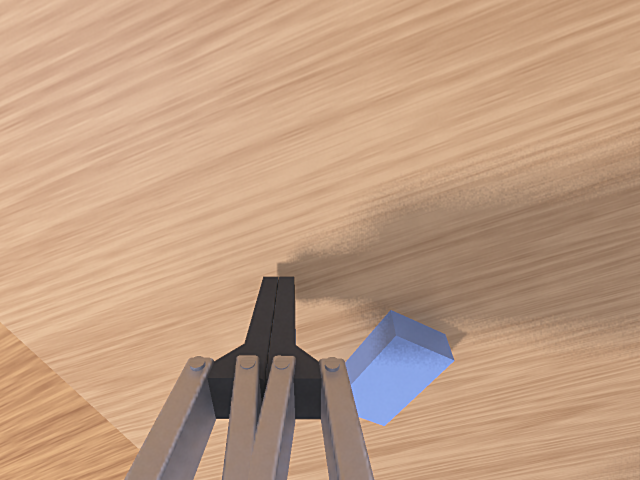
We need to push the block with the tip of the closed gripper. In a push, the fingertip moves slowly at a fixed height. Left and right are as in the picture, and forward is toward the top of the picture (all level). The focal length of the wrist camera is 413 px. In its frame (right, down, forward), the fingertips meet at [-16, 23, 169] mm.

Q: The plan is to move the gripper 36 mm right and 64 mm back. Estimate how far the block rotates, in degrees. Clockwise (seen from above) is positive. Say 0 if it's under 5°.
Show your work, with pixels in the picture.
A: The push goes from [279, 295] to [359, 396].
In the picture, it goes mostly down.
The center of mass is at [387, 371].
The push's line passes left of the center of mass.
Pushing down, left of the center of mass, turns it counterclockwise.
Answer: -36
